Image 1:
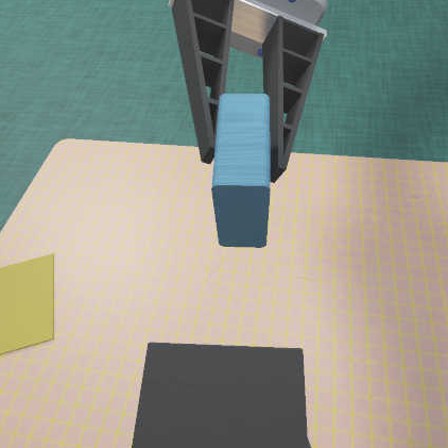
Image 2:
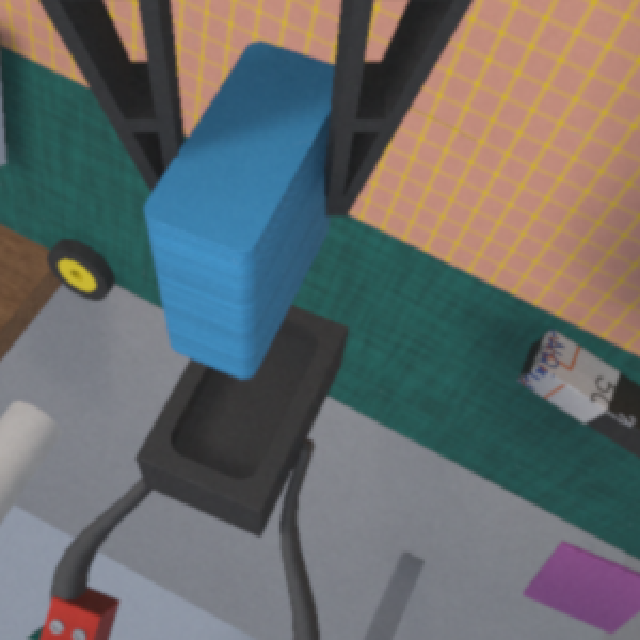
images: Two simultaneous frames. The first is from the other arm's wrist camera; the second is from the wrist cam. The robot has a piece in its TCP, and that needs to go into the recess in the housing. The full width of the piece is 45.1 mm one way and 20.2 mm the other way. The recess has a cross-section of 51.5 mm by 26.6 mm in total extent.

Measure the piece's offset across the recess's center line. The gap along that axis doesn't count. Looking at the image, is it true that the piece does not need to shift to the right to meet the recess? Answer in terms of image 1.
Yes
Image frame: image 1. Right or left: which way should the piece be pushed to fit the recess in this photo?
It should be pushed to the left.
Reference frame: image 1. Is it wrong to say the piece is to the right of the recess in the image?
No
